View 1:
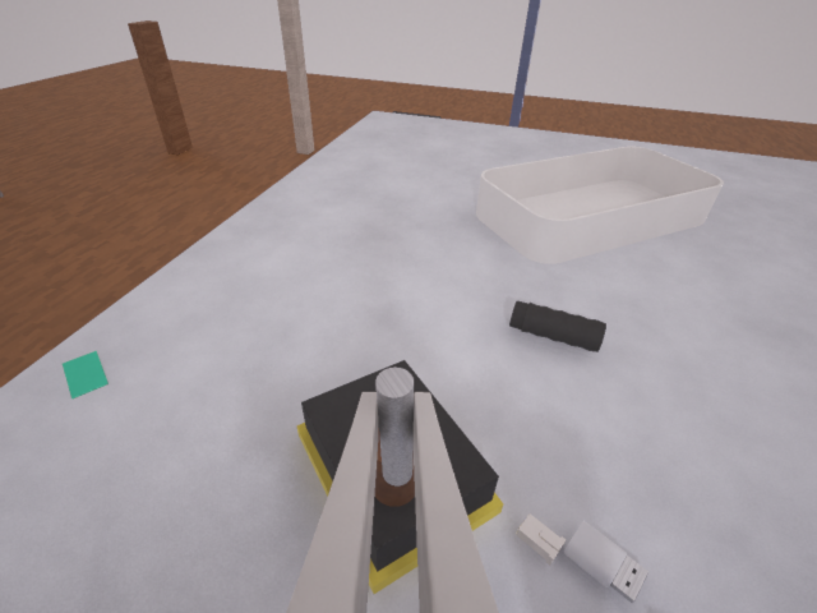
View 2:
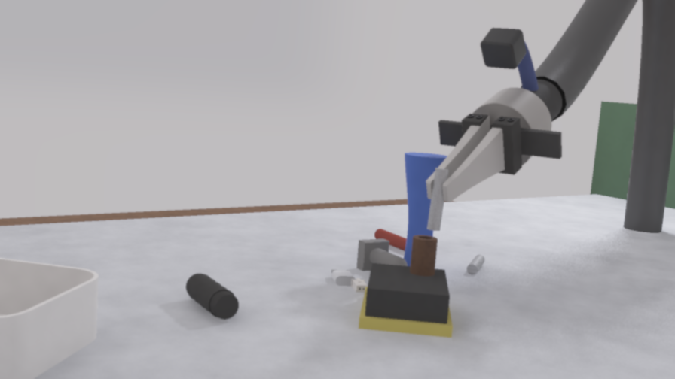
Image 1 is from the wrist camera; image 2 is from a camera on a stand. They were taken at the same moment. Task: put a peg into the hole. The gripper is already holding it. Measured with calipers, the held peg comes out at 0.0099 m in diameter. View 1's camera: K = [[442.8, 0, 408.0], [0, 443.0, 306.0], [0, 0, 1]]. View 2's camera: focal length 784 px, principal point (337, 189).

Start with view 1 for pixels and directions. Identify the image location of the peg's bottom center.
(397, 471)
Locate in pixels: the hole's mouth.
(395, 443)
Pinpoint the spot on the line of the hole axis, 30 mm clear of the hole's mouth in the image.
(396, 387)
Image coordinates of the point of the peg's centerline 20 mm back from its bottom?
(396, 438)
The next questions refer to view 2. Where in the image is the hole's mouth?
(425, 237)
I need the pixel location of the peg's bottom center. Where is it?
(433, 229)
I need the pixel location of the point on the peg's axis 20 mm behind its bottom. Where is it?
(437, 203)
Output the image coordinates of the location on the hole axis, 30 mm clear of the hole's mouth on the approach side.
(428, 197)
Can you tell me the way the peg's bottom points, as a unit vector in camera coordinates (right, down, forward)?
[-0.12, 0.99, 0.11]
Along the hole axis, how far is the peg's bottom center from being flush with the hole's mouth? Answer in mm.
4 mm
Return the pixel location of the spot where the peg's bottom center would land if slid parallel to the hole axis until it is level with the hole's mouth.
(433, 235)
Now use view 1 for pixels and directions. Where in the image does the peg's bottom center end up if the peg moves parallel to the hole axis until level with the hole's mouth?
(397, 478)
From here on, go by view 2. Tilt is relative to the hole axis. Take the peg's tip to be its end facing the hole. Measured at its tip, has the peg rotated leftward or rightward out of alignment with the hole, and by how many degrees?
Leftward, 3°
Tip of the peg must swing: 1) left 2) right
2
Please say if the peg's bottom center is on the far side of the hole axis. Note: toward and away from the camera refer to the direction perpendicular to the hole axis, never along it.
Yes
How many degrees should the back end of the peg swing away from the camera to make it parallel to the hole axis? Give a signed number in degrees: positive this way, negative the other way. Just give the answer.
-2
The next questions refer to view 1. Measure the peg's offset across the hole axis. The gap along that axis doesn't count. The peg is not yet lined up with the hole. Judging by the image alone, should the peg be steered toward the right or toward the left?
Toward the left
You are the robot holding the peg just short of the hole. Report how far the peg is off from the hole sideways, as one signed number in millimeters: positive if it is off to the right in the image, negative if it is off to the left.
+1 mm
